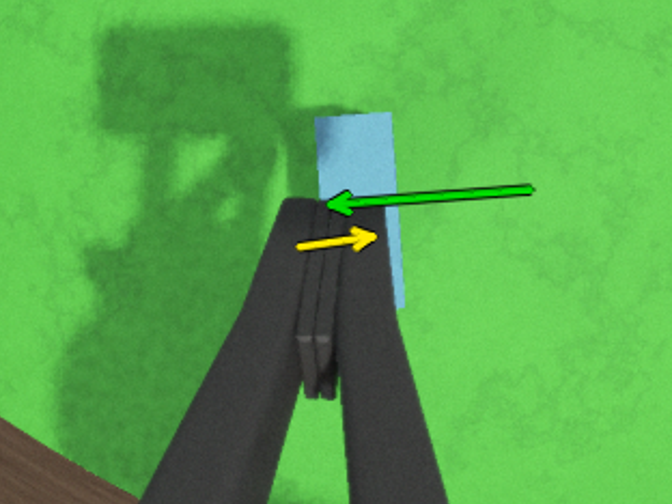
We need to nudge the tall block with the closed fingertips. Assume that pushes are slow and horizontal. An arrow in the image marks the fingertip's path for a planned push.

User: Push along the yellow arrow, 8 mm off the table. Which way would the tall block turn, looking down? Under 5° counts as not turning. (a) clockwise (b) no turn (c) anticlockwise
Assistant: c
